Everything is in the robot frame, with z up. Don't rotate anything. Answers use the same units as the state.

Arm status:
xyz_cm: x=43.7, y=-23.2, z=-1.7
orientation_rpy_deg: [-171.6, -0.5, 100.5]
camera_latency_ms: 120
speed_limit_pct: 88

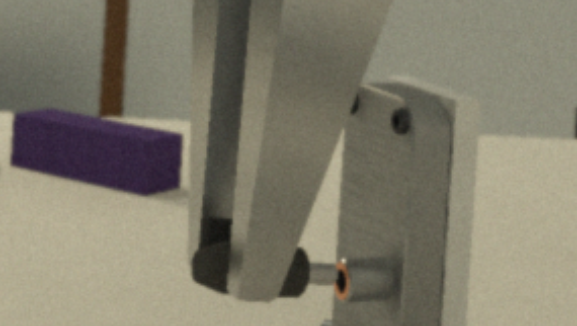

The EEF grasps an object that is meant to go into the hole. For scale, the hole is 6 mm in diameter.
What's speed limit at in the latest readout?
88%
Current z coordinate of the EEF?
-1.7 cm
